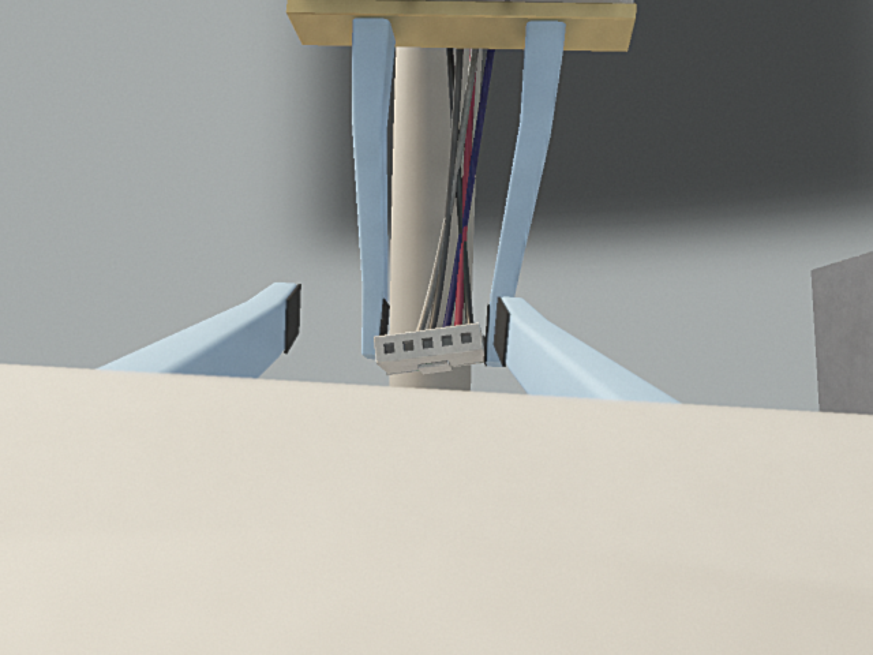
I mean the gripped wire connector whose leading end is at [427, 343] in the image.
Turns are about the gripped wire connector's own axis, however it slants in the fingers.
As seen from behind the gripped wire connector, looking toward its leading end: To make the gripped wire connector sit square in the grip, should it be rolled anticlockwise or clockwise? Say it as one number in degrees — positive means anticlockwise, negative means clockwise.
11.1

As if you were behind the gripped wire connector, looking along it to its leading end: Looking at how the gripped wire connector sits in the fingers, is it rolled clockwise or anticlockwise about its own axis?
clockwise

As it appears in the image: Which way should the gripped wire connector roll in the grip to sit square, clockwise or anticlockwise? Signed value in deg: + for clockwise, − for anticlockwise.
11.1
